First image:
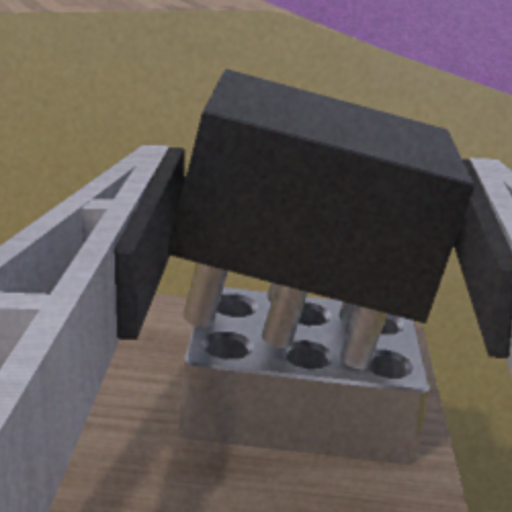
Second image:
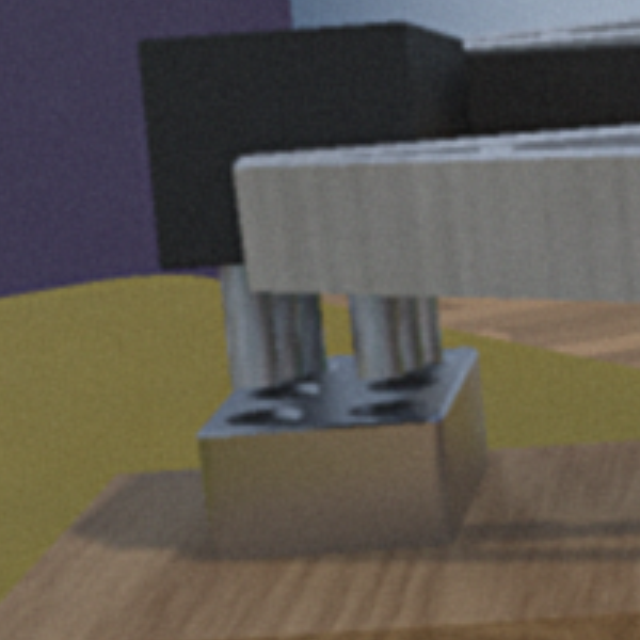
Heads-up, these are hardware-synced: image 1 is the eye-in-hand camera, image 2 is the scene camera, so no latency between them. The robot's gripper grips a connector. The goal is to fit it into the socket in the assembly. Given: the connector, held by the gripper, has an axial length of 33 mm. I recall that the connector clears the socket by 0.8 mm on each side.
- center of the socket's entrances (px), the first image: (307,333)
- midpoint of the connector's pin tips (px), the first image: (279,318)
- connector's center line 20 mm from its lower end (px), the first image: (313,202)
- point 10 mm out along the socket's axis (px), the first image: (315,275)
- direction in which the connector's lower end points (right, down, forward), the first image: [-0.26, 0.93, 0.26]
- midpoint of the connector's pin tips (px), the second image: (341,374)
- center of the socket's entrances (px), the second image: (343,387)
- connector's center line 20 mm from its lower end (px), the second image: (322,172)
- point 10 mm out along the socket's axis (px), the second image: (332,290)
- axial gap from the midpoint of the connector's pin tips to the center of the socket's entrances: 2.3 mm
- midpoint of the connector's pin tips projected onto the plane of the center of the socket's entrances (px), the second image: (343,397)
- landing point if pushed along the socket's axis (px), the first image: (277,331)
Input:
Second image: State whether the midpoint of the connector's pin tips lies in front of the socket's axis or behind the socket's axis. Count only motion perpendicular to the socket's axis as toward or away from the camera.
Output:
in front
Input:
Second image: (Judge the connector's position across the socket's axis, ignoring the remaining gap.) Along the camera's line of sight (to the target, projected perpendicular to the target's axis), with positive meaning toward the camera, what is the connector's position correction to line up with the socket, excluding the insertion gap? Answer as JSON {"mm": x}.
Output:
{"mm": -4.8}
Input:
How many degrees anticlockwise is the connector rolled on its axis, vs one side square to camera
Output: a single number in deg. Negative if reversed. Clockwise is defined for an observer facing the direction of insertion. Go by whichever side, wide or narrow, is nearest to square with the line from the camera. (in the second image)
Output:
-11
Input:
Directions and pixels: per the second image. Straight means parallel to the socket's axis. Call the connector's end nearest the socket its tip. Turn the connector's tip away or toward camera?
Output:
away
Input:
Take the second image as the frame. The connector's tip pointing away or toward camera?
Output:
toward
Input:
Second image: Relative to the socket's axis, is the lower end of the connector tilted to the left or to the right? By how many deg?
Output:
left, 1 degree
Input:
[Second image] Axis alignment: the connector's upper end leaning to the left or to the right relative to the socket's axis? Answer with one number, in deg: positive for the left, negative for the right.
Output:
-1
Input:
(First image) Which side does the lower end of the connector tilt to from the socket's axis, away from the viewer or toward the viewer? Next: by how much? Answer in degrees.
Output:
toward, 1 degree
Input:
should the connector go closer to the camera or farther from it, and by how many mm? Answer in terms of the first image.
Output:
farther from the camera, 0.9 mm
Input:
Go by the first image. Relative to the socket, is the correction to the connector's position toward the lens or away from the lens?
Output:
Away from the lens
